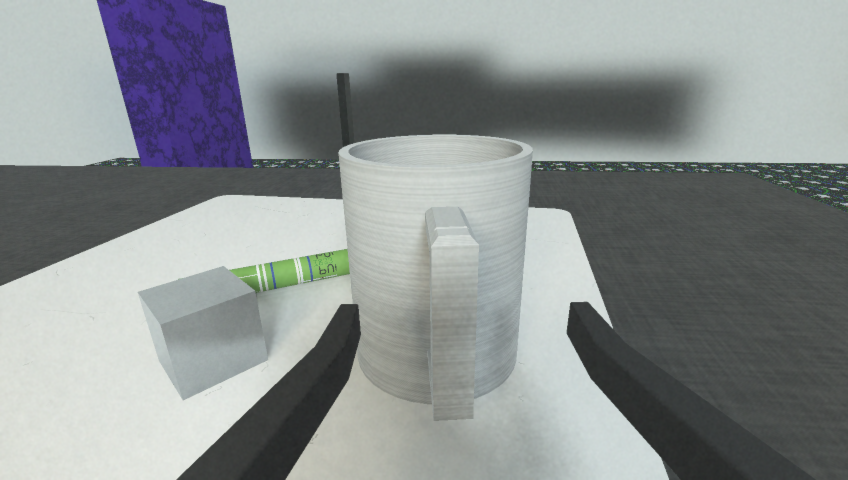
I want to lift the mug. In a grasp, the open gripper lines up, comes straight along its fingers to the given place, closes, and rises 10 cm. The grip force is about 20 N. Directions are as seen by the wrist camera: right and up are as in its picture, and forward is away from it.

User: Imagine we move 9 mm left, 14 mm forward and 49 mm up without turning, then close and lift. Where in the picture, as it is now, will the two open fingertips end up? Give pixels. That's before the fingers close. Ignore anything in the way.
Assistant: (335, 134) and (518, 130)

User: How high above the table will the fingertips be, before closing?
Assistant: 102 mm

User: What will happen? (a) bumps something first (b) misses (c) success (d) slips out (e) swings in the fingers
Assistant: b
